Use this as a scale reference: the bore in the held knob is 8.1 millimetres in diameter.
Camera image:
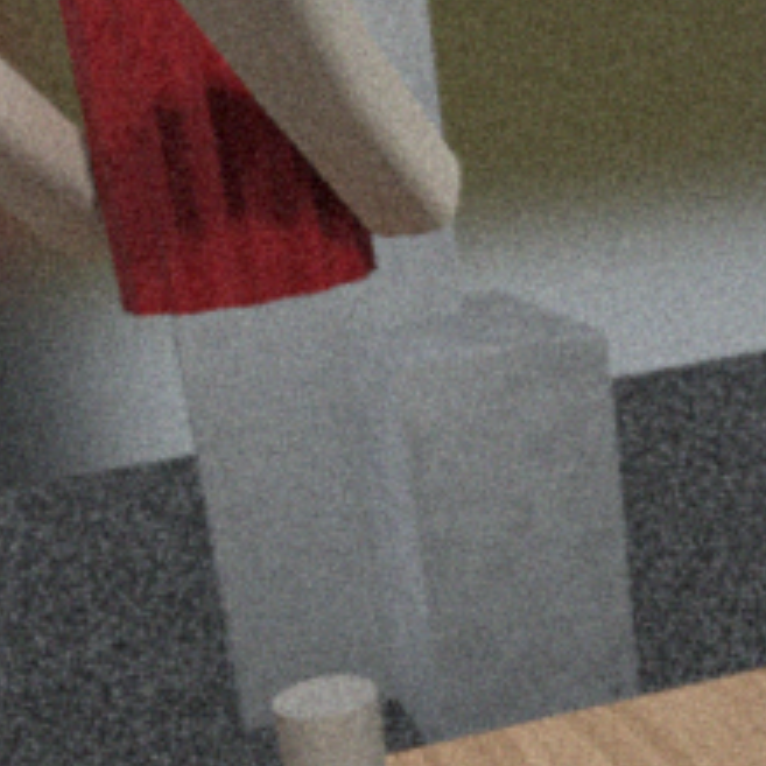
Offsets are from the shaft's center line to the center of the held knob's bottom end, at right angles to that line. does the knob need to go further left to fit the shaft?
no
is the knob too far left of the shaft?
yes
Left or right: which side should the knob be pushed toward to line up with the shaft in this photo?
right
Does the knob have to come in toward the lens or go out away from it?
in
